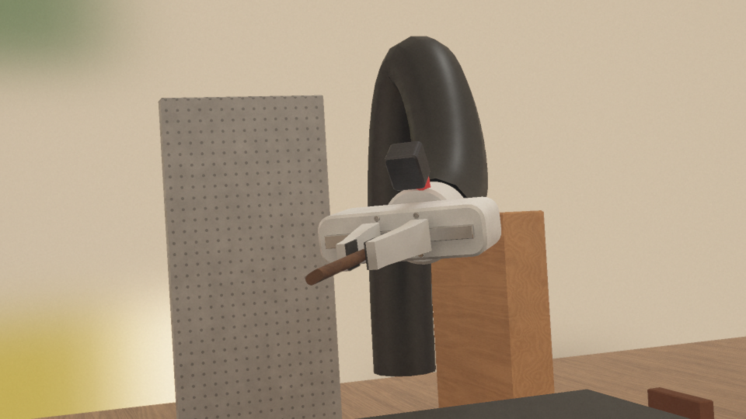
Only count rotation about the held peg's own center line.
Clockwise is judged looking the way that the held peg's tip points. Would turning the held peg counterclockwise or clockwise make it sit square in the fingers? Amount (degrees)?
28 degrees counterclockwise
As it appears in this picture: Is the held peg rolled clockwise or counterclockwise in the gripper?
counterclockwise
